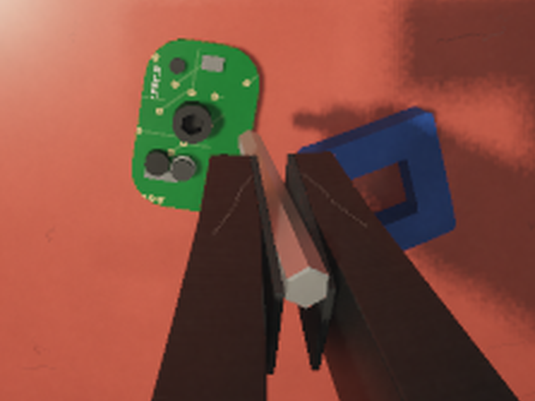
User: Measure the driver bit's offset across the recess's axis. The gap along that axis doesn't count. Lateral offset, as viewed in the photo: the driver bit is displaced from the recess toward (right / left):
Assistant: Right
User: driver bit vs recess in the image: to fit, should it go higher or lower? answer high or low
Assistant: low
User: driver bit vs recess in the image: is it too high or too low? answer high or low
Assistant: high
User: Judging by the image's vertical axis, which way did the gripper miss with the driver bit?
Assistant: Up
